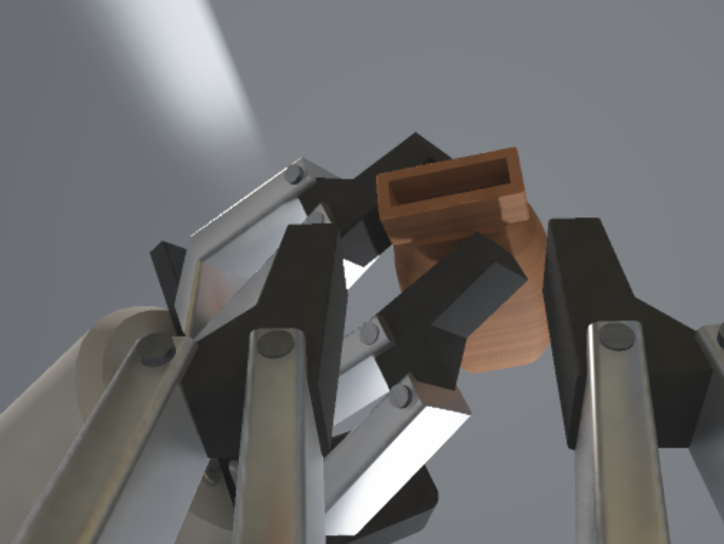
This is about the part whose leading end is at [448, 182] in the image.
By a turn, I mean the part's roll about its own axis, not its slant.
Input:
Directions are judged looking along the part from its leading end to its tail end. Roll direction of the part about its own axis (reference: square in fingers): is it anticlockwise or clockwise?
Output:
clockwise
